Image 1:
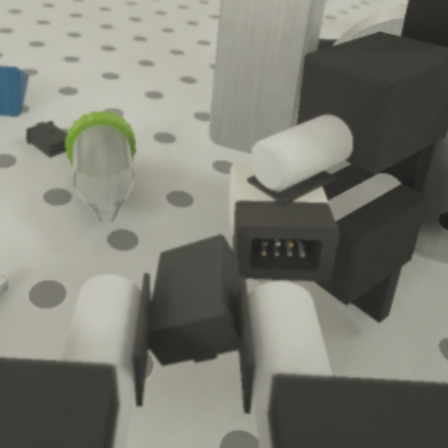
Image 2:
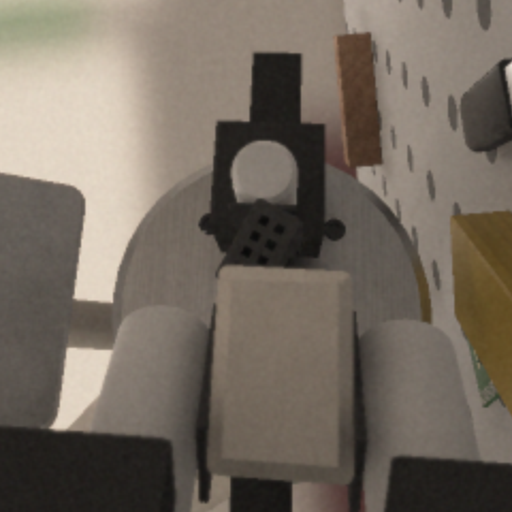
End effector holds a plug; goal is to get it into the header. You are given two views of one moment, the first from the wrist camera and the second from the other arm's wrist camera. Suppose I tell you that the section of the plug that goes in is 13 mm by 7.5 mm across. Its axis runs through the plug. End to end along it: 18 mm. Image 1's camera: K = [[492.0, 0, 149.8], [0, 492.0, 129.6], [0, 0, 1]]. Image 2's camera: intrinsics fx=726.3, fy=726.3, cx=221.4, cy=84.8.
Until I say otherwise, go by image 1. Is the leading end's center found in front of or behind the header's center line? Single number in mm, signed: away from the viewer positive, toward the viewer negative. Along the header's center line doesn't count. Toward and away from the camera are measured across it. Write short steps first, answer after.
Leading end at (198, 256), header at (285, 254)
Gap along the axis ≈ 5.6 mm
Pushed straight in, it lands at (198, 236)
Its miss has a component of 24.4 px toward the viewer
Scale that way ≈ 4.0 px/mm
Offset = 24.4 / 4.0 = 6.1 mm
Answer: -6.1

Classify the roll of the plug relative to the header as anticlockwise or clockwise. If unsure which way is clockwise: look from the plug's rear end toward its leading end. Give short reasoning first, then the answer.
Across its leading end, its midline runs from (167, 265) to (231, 247)
Matched to the header, that would run from (164, 253) to (234, 259)
So it's rolled about 27° anticlockwise
Answer: Anticlockwise

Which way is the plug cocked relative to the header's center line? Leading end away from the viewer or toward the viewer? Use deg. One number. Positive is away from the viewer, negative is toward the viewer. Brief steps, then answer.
If it were straight, the plug would be seen about 42° from end-on
It's seen about 44° from end-on
Its rear end leans 44 - 42 = 2° away from the viewer, so its leading end points toward the viewer
Answer: -2

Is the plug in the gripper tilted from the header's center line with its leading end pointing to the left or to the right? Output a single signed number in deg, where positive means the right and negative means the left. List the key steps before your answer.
Leading end at (198, 256)
10 mm back along its center line: (195, 299)
If it were straight, that would be at (198, 298)
The difference has a component of 3.9 px to the left
At about 5.98 px/mm, that's 3.9 / 5.98 = 0.7 mm
Its rear end leans asin(0.7 / 10) = 4° that way, so its leading end points to the right
Answer: +4

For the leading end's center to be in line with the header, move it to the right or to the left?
Right

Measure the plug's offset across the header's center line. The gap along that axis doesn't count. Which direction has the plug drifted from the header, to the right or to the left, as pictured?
It has drifted to the left.

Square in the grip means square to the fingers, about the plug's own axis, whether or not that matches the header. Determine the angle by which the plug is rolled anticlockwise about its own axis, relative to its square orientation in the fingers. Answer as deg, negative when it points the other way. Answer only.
+27
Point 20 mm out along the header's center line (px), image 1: (304, 341)
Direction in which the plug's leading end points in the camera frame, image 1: [0.15, -0.49, 0.86]
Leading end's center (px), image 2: (258, 248)
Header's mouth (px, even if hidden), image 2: (282, 376)
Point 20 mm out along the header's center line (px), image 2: (281, 381)
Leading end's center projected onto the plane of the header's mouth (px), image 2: (257, 240)

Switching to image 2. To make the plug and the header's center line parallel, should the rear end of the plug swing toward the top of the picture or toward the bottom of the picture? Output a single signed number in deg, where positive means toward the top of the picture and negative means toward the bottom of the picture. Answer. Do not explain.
-3

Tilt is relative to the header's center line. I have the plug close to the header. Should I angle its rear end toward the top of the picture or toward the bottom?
Bottom
